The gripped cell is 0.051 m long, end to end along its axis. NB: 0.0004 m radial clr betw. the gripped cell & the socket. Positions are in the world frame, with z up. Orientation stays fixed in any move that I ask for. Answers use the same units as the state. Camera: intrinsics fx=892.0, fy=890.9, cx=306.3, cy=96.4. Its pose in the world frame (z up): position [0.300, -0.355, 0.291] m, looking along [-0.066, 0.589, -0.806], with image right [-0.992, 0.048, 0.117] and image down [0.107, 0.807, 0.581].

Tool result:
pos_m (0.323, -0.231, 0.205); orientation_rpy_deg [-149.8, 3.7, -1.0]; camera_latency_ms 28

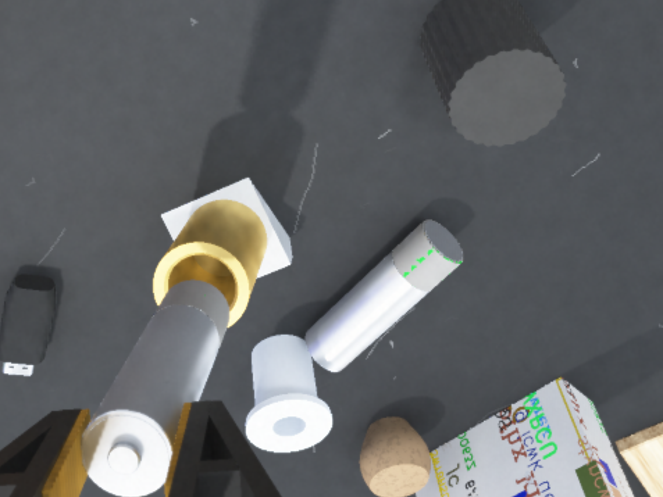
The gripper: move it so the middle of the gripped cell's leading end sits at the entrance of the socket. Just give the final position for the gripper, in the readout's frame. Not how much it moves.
(0.322, -0.226, 0.194)

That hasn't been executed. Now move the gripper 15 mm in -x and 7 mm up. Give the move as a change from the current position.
(-0.015, 0.000, 0.007)
